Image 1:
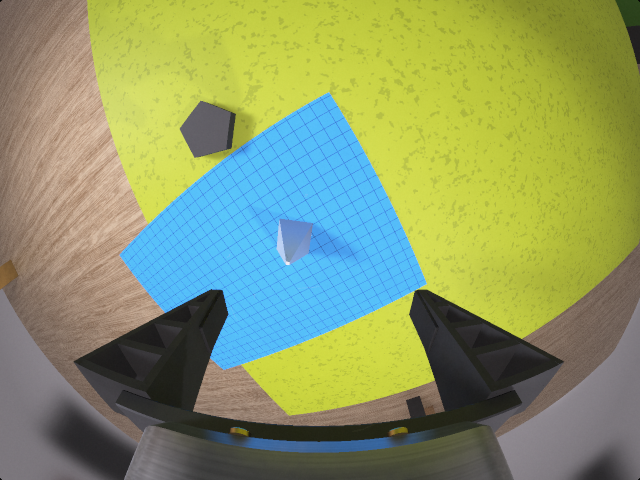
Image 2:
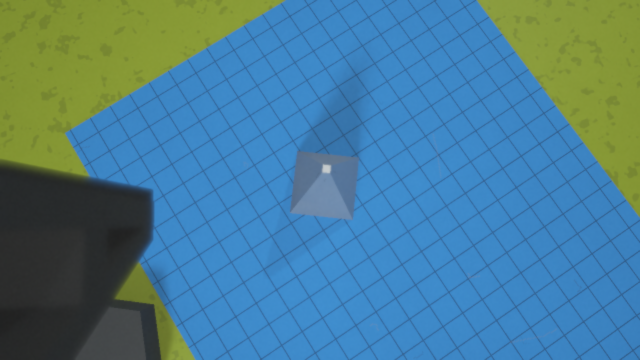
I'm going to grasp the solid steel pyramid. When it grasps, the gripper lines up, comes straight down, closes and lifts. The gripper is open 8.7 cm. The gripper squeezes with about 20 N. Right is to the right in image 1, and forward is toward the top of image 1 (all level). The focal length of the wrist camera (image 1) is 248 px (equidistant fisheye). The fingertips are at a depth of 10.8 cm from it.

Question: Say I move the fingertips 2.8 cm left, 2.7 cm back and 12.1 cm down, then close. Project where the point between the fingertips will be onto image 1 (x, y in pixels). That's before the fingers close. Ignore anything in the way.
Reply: (288, 248)

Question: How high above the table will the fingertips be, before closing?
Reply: 4.1 cm

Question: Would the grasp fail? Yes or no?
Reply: No
